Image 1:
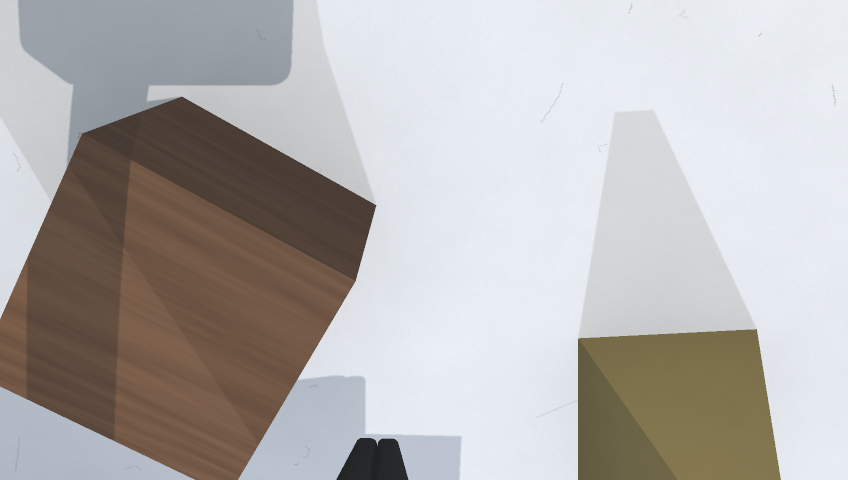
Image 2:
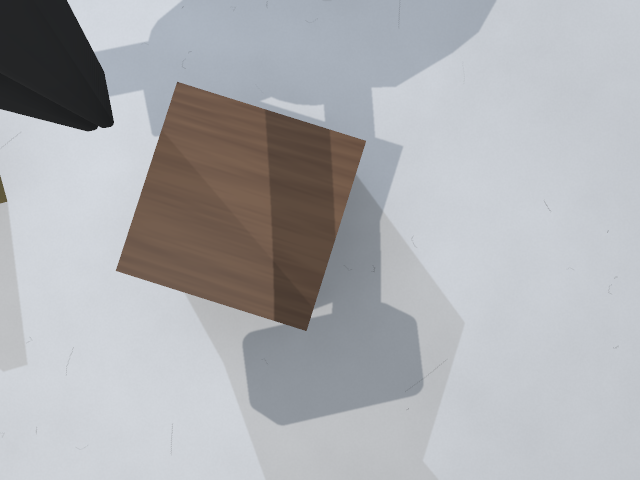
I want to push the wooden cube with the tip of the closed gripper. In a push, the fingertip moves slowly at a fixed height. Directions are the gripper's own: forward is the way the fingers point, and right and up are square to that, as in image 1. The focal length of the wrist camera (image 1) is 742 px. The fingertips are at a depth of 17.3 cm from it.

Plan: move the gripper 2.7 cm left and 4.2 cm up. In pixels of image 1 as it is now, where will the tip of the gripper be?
[252, 297]

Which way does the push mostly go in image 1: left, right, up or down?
up

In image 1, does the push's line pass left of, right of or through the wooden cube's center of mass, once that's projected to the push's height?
Right of it

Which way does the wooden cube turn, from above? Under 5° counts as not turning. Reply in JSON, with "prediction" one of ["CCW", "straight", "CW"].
{"prediction": "CCW"}
